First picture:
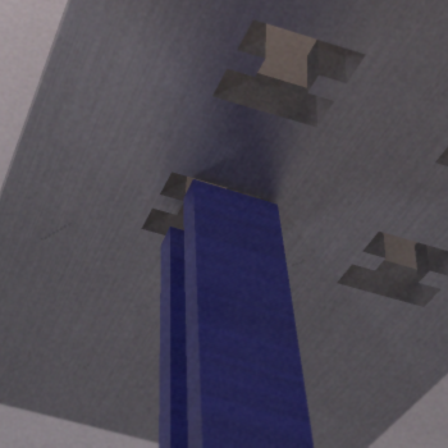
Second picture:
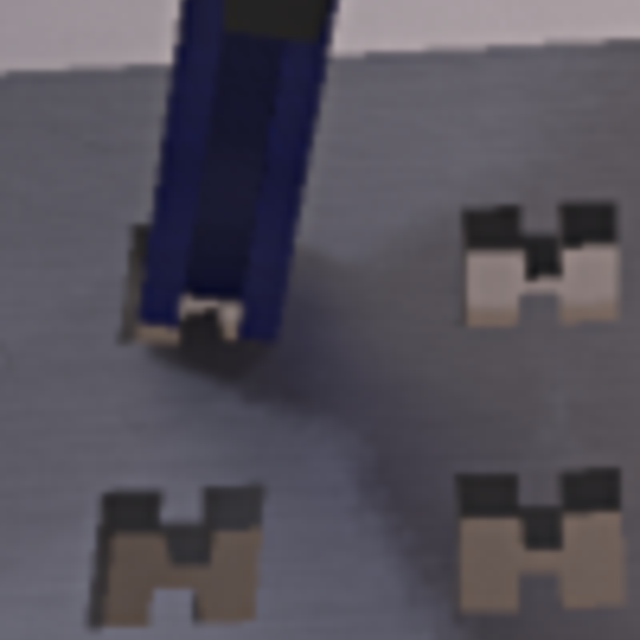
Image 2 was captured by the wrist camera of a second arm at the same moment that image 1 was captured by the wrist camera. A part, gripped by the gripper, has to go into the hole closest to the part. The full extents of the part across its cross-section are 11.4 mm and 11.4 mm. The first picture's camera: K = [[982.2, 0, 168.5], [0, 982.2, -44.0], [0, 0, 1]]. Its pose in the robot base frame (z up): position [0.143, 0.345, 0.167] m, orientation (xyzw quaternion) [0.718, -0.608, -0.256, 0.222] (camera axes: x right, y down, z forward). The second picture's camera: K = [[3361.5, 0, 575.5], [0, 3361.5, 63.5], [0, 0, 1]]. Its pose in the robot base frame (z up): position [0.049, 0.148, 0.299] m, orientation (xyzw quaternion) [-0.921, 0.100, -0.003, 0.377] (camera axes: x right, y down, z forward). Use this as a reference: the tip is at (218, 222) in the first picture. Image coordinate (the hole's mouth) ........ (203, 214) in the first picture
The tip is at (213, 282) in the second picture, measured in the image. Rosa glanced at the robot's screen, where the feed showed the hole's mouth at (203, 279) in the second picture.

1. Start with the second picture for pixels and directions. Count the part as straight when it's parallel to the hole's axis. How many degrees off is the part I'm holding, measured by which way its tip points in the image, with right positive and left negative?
-14°
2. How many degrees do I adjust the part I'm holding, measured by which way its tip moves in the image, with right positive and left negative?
14°
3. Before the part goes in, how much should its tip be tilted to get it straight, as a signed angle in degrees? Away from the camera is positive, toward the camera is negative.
-5°
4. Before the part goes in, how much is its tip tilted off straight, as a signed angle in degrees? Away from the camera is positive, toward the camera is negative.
+5°
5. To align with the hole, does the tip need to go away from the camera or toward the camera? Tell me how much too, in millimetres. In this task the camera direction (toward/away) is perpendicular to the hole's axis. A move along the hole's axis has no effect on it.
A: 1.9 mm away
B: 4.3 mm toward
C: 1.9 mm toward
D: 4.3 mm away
A
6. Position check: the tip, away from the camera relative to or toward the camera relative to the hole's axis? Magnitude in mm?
toward, 1.9 mm
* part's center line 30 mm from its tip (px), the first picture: (232, 428)
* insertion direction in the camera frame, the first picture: [0.10, -0.63, 0.77]
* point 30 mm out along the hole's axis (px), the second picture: (144, 25)
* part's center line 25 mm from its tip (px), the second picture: (246, 78)
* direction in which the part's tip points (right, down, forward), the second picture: [-0.18, 0.67, 0.72]
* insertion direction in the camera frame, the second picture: [0.07, 0.70, 0.72]
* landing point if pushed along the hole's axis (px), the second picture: (216, 294)
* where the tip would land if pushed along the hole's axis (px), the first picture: (219, 212)
